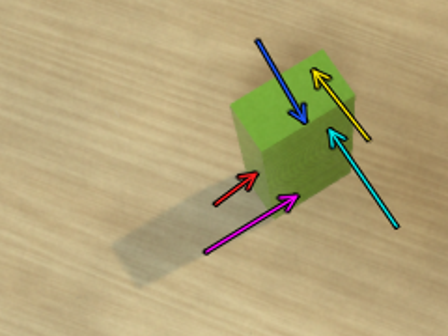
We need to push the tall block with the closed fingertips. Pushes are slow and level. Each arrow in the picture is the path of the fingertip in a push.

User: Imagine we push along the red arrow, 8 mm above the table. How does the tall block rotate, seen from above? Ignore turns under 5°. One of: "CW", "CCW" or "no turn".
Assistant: CW

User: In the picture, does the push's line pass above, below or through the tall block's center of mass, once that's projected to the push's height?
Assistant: Above it

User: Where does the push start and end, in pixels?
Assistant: From [215, 204] to [255, 174]
